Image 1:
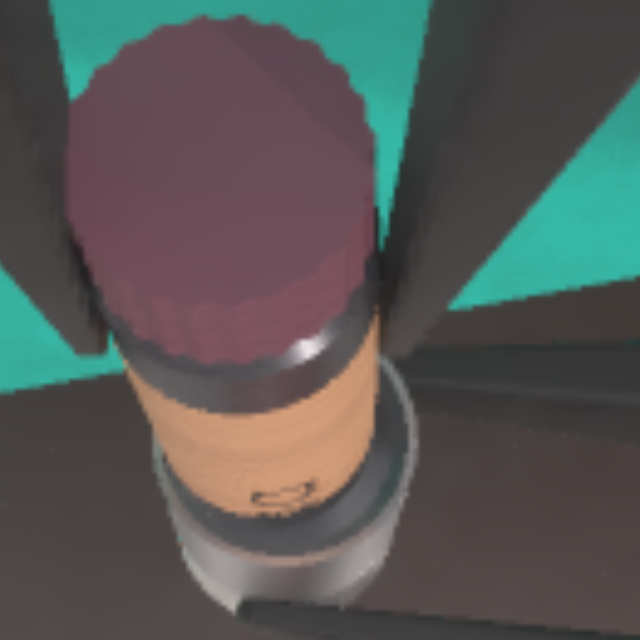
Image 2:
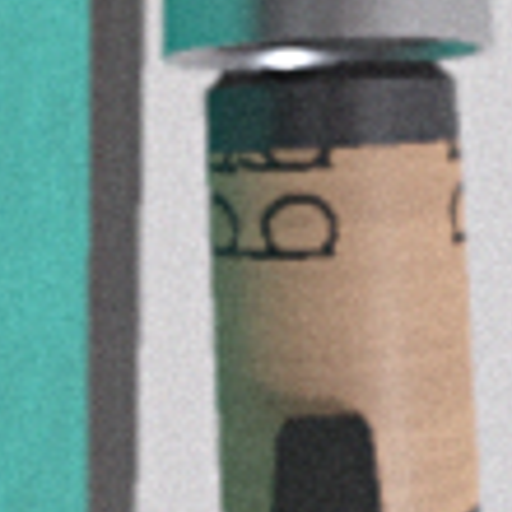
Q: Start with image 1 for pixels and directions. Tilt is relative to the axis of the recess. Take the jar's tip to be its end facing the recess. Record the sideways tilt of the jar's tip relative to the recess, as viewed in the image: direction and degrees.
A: Right, 3°
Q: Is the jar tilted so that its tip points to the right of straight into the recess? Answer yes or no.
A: yes
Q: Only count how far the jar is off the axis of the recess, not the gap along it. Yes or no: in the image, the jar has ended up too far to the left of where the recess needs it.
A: Yes
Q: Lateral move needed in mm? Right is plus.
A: 2.0 mm
